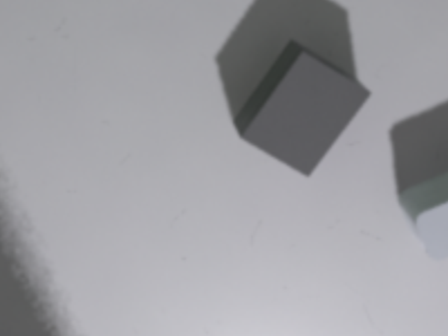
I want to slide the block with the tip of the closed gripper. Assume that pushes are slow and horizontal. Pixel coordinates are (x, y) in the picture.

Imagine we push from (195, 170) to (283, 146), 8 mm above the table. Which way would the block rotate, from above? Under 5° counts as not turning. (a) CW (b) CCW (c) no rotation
b
